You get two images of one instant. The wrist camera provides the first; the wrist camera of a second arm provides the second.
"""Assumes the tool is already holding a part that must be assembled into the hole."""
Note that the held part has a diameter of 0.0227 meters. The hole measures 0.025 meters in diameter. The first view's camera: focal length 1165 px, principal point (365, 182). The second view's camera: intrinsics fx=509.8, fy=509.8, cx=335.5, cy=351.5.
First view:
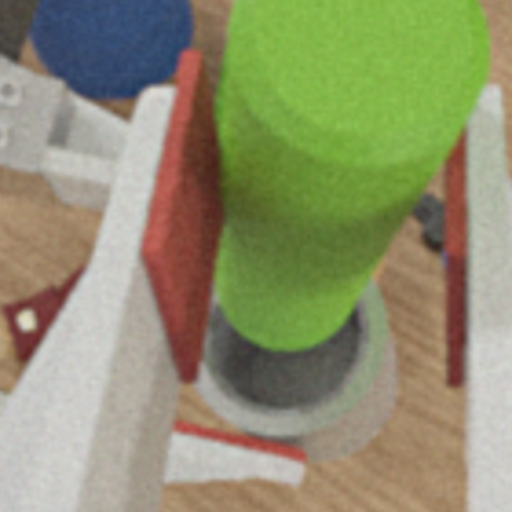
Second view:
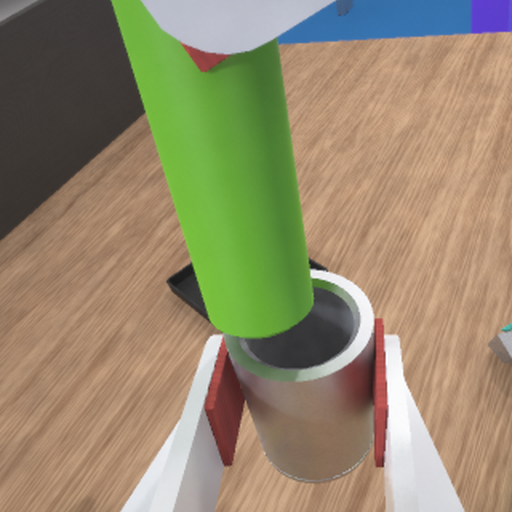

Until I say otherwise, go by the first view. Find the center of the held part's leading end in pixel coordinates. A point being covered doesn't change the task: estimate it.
(285, 282)

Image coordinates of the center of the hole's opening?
(284, 330)

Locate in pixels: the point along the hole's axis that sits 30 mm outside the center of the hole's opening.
(256, 289)

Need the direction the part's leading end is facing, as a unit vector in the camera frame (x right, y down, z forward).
[-0.13, 0.30, 0.94]

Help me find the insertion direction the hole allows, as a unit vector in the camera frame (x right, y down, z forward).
[0.06, 0.31, 0.95]

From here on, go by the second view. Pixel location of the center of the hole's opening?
(298, 320)

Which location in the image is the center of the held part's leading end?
(263, 311)

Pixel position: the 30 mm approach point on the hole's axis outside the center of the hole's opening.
(278, 207)

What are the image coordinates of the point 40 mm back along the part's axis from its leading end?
(219, 116)

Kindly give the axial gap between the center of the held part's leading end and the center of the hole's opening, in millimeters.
4.1 mm

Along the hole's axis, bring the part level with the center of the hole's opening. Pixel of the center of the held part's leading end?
(266, 324)

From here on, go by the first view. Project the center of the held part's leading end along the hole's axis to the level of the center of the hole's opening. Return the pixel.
(289, 287)

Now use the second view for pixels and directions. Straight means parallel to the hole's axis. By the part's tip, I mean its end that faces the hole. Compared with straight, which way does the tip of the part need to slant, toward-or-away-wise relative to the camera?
Away from the camera

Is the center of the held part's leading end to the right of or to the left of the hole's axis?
Left

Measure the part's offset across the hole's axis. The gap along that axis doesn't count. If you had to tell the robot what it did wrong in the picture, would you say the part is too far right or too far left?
I'd say it's too far left.
